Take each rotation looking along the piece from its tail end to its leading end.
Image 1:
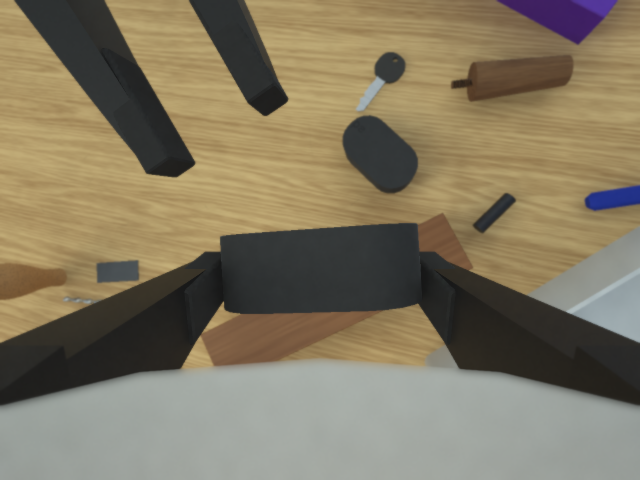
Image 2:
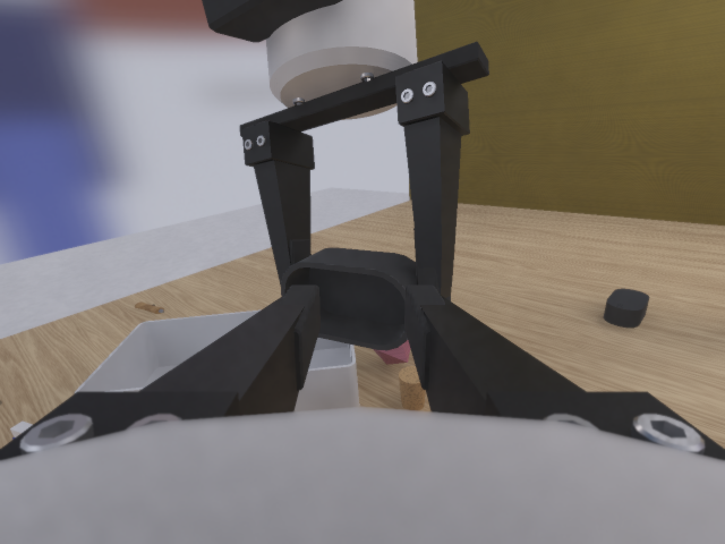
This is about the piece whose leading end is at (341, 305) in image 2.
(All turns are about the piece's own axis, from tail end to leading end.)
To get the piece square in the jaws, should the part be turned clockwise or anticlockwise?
clockwise
